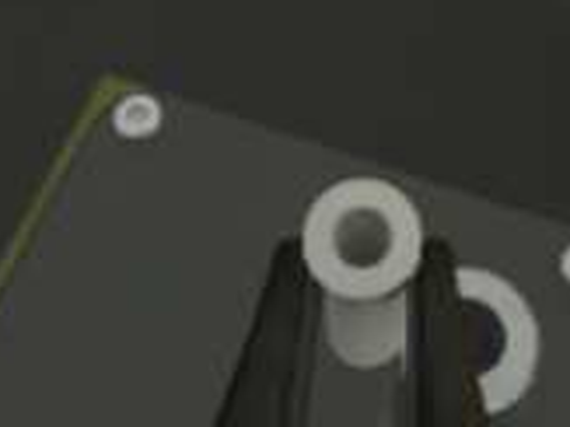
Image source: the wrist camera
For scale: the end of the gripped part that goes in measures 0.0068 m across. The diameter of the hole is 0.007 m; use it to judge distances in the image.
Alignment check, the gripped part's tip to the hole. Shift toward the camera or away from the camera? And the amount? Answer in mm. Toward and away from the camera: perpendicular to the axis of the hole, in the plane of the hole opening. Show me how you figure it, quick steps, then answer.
Tip at x=366, y=325, hole at x=467, y=336
Gap along the axis ≈ 2.3 mm
Pushed straight in, it lands at x=365, y=338
Its miss has a component of 22.2 px toward the camera
Scale that way ≈ 11.5 px/mm
Offset = 22.2 / 11.5 = 1.9 mm
Final answer: away, 1.9 mm

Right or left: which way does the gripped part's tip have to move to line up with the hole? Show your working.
Tip at x=366, y=325, hole at x=467, y=336
Gap along the axis ≈ 2.3 mm
Pushed straight in, it lands at x=365, y=338
Its miss has a component of 101.0 px left
Scale that way ≈ 11.47 px/mm
Offset = 101.0 / 11.47 = 8.8 mm
Final answer: right

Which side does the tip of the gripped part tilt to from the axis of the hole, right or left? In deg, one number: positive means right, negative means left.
3

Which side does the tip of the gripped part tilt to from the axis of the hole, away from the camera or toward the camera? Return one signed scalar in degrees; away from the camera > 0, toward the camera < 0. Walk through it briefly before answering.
If it were straight, the gripped part would be seen about 26° from end-on
It's seen about 20° from end-on
Its back end leans 26 - 20 = 6° toward the camera, so its tip points away from the camera
Final answer: 6

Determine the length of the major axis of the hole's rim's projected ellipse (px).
83 px

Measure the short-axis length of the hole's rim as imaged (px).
77 px

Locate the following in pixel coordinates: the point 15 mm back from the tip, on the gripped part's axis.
x=362, y=253

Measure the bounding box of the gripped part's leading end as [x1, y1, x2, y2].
[327, 284, 405, 366]

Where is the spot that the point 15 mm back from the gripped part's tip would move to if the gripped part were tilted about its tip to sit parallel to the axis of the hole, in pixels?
x=376, y=234
